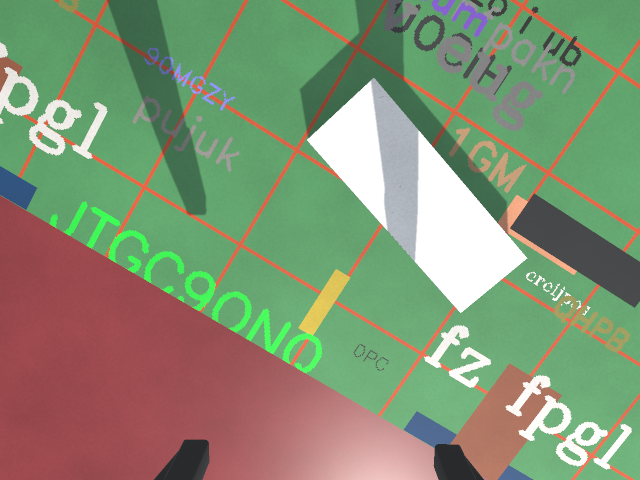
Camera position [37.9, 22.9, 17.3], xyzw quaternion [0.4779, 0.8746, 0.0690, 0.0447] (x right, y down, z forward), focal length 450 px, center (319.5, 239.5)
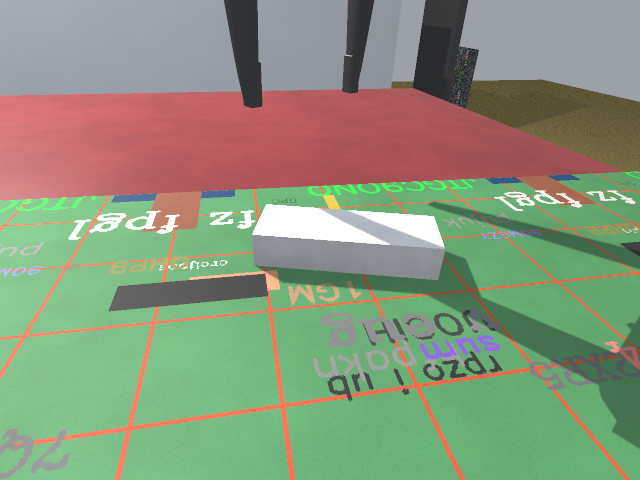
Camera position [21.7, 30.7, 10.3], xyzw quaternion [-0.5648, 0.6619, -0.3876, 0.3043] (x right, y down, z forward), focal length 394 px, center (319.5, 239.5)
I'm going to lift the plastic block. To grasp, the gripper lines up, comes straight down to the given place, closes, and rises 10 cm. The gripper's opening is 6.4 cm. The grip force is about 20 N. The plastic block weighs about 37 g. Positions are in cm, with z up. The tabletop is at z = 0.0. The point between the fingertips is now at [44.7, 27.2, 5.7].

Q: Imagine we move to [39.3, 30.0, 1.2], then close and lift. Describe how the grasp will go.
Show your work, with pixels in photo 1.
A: Open fingertips: [379, 301] and [552, 303]
Their height above the table: 1.2 cm
Way in: clear.
The fingers overlap it by 0.4 cm from their tips.
They meet a corner or a slope.
That's too steep for friction to hold.
Answer: It slips out as the fingers close.

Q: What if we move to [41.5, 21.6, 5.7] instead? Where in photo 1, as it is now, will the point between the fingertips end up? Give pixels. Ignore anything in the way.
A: [209, 253]

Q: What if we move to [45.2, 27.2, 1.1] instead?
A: [316, 386]

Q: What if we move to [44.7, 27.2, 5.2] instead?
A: [321, 444]
